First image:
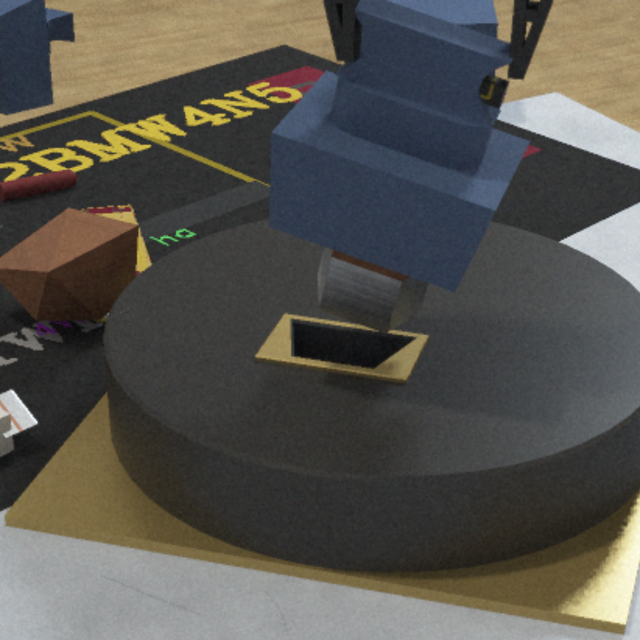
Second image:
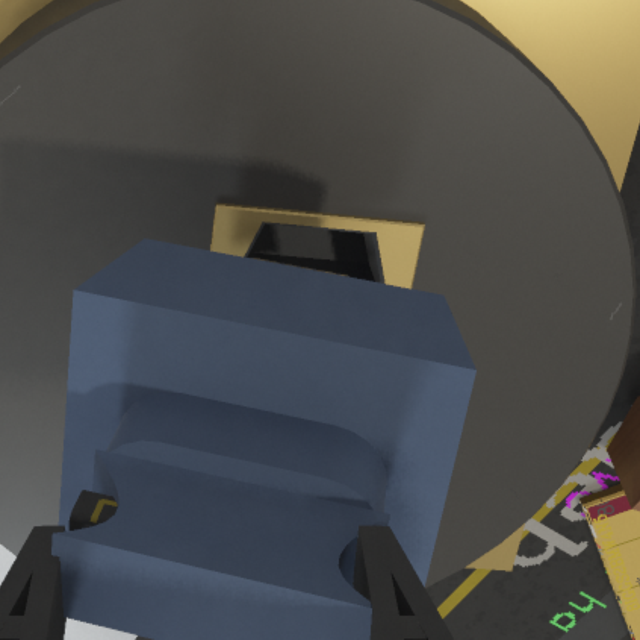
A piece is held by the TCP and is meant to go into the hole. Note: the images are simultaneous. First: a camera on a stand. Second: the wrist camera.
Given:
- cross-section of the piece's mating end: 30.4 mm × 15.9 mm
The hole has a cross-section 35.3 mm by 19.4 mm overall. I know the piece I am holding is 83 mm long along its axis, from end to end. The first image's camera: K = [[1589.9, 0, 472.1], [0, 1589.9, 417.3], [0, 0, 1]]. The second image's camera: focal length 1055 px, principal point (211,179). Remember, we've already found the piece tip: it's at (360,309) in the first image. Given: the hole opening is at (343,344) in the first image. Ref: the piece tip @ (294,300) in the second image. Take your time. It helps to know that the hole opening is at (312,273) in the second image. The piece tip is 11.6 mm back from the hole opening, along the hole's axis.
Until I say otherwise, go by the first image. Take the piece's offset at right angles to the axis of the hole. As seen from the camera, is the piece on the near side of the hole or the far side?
near

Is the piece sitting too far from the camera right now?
No

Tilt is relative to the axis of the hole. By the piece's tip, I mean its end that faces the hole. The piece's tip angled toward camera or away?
away

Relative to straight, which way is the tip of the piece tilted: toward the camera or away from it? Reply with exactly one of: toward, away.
away

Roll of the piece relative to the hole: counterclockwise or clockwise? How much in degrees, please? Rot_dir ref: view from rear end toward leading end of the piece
0°

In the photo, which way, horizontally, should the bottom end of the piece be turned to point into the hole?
Right

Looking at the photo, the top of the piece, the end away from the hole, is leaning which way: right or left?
right
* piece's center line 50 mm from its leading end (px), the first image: (404,146)
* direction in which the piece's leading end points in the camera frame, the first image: [-0.26, 0.80, 0.54]
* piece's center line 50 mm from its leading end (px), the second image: (252,453)
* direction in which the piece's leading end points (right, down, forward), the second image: [0.20, -0.36, 0.91]
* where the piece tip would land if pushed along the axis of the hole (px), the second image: (289,272)
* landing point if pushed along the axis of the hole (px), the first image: (359,346)
